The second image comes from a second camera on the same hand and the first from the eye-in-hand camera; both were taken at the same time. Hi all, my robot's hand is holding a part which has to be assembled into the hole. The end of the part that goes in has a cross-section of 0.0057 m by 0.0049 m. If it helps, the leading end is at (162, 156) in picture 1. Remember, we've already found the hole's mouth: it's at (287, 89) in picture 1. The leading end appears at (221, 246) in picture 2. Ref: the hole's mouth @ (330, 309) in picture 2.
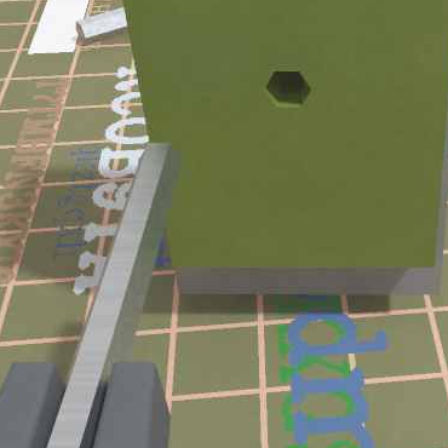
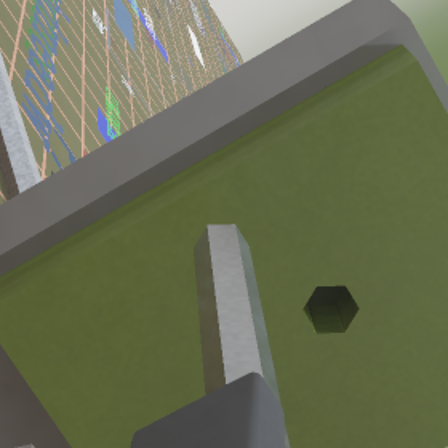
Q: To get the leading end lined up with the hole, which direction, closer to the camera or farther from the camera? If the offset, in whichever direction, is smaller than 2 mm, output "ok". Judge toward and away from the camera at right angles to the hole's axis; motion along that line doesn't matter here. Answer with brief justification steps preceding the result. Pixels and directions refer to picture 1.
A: Picture 1: leading end at (162, 156), hole at (287, 89)
Picture 2: leading end at (221, 246), hole at (330, 309)
Let g be the gap along the axis, d the offset away from picture 1's camera, and s the offset to the right in picture 1
s ≈ -14.3 mm
In picture 1 it looks 11.0 mm out along the axis: 0.52 g + 0.85 d + 0.1 s = 11.0
In picture 2 it looks -8.5 mm across the axis (right is positive): -1.0 d - 0.06 s = -8.5
Solving: g = 8.6 mm, d = 9.4 mm
Answer: closer

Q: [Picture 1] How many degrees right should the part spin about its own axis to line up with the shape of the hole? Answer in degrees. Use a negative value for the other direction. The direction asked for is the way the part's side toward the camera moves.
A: 0
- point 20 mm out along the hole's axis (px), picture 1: (276, 177)
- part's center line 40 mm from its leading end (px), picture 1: (89, 397)
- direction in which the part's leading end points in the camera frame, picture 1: [-0.01, -0.65, 0.76]
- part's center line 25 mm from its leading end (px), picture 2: (239, 371)
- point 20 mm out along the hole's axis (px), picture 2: (363, 406)
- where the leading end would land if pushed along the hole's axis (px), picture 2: (216, 215)
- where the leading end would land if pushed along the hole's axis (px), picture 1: (172, 121)

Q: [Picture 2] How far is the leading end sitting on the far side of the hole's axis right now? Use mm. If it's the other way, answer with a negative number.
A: -14.1

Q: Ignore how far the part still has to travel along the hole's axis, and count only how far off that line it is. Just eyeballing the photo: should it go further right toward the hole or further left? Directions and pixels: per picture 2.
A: It should go further right.

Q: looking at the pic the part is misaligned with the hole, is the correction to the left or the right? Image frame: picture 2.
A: to the right
